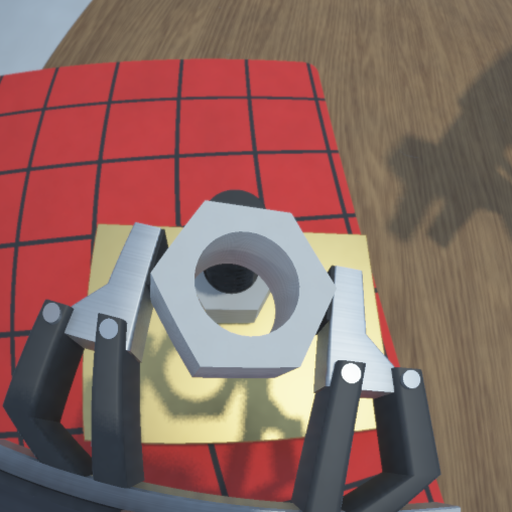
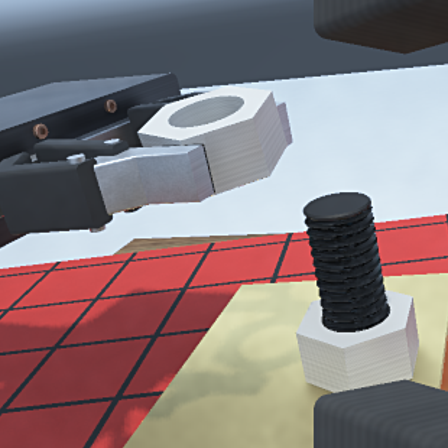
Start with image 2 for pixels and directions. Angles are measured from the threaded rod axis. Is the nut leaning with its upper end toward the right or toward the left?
Its upper end is leaning toward the left.

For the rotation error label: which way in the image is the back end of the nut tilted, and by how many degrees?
Left, 5°

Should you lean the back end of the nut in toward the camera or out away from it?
away

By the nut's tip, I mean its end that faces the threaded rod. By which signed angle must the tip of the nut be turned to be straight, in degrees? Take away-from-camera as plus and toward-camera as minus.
-8°

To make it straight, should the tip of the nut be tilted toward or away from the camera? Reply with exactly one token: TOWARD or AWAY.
TOWARD

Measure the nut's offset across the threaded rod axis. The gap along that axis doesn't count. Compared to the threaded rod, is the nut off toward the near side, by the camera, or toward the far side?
Toward the far side, 14 mm.

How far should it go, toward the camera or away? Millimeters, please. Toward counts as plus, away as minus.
+14 mm

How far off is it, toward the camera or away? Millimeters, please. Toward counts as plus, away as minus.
-14 mm

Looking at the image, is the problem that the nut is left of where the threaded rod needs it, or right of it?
It's left of it.

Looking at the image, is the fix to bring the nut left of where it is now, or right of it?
The fix is to bring it right.
